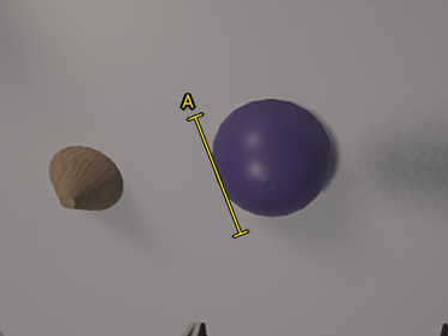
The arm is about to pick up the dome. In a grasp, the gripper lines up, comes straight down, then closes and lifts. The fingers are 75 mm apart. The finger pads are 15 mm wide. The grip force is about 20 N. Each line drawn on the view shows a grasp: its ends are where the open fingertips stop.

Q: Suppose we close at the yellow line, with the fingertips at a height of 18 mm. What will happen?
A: It slips out as the fingers close.
